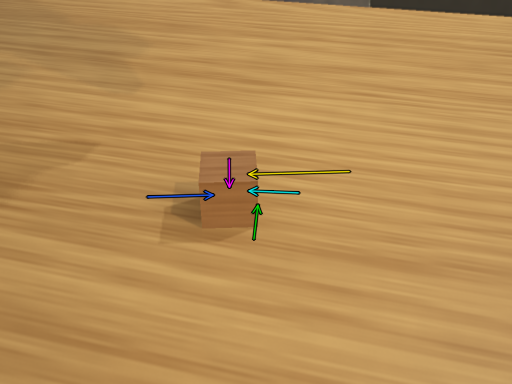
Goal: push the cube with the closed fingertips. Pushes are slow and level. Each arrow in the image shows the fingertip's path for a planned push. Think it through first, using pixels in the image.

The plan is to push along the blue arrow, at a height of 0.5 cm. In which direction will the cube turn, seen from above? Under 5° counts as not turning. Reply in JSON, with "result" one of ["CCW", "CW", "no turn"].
Center of mass: [229, 188]
Path: [147, 196] to [212, 195]
Looking along the push, its line passes 0.6 cm left of the center of mass.
Pushing on the left turns it clockwise.
Answer: {"result": "CW"}
